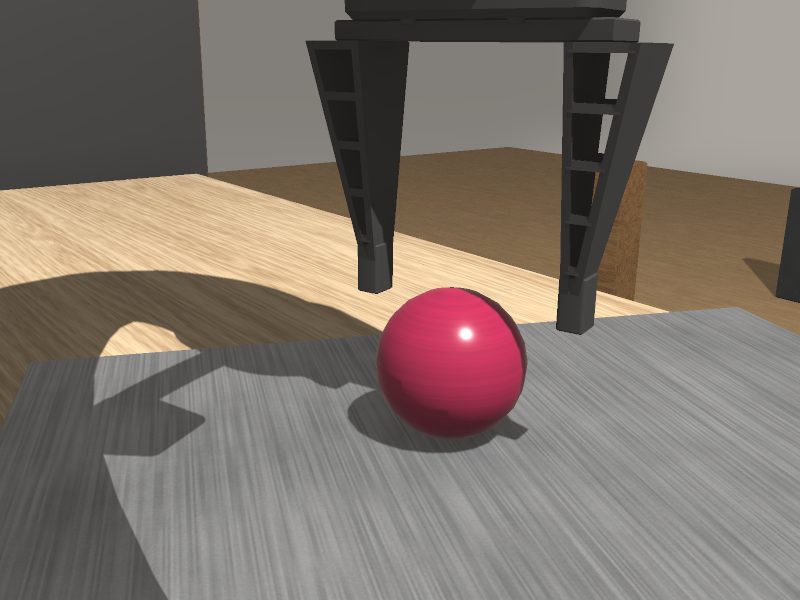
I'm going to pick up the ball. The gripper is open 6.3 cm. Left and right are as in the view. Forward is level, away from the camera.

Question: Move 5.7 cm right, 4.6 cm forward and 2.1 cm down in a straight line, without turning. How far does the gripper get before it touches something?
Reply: All the way
